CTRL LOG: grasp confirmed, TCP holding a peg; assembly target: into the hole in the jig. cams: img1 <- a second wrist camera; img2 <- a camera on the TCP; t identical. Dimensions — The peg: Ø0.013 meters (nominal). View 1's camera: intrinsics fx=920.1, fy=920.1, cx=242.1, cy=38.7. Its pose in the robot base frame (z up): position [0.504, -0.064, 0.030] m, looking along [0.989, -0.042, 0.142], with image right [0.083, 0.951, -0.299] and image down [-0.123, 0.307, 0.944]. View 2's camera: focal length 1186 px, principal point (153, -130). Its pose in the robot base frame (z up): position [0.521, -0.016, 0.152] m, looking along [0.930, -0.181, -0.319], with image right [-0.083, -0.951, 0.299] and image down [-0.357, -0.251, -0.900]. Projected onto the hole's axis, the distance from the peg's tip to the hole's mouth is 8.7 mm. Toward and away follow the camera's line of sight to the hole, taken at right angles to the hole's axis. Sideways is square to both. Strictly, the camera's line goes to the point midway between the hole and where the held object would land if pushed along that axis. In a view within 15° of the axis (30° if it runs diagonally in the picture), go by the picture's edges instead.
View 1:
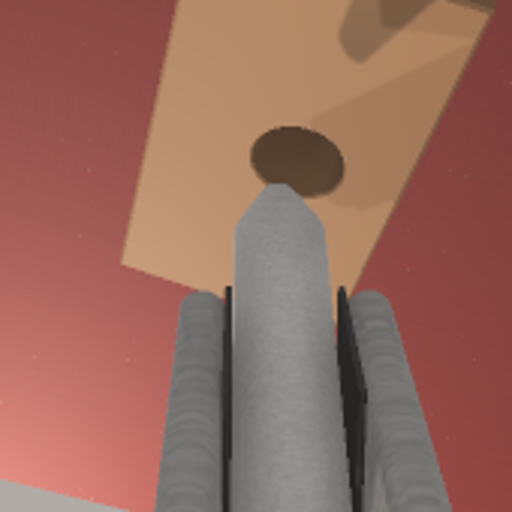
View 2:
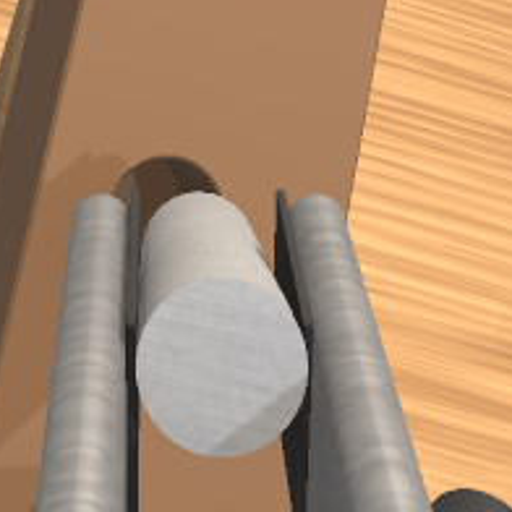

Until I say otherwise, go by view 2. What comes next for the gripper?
Swing the peg's back end 8° up in the image and 11° farther from the camera, pivoting on its tip. Move the peg 2.0 mm closer to the camera. Then push it straight in.

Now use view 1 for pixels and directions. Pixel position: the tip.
(277, 196)

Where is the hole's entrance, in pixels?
(297, 163)

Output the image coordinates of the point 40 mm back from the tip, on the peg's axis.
(288, 450)

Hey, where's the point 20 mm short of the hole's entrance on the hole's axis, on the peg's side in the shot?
(272, 263)

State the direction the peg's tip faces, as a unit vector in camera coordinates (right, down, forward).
[0.00, -0.58, 0.82]

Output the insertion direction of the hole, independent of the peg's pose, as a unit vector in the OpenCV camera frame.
[0.22, -0.59, 0.78]

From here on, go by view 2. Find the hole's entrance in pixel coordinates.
(166, 217)

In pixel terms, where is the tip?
(196, 238)

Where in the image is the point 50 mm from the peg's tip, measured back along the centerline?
(219, 356)

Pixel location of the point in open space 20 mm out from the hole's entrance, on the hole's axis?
(209, 241)

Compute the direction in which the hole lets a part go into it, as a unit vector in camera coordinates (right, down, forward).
[-0.22, 0.15, 0.96]

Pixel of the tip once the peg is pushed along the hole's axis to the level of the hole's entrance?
(178, 228)

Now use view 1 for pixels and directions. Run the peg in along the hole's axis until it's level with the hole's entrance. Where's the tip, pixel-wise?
(288, 155)

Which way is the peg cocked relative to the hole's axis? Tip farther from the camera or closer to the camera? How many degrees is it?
farther, 4°
